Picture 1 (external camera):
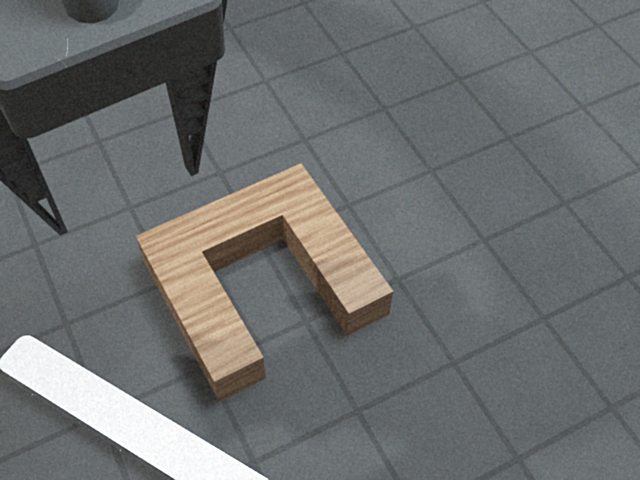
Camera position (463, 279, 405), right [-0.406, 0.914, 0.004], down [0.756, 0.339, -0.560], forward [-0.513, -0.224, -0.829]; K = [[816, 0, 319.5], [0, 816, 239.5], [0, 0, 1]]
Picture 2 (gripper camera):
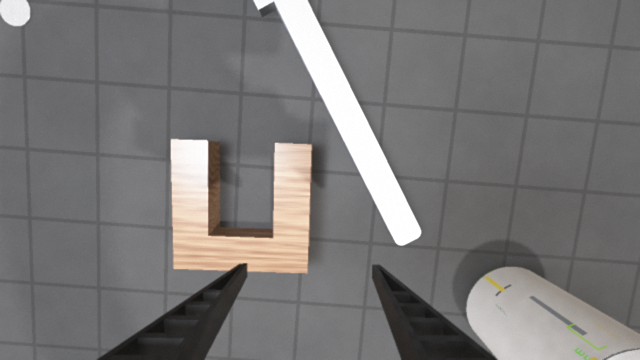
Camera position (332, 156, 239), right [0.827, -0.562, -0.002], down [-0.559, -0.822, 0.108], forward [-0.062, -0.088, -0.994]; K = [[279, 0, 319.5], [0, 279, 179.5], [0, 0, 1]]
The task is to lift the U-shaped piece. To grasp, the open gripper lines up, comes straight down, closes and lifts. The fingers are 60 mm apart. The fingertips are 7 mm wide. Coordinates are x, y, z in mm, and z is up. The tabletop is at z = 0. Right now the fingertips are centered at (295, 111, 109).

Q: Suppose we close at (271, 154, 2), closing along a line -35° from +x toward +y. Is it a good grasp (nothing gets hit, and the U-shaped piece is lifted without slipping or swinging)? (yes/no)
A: no
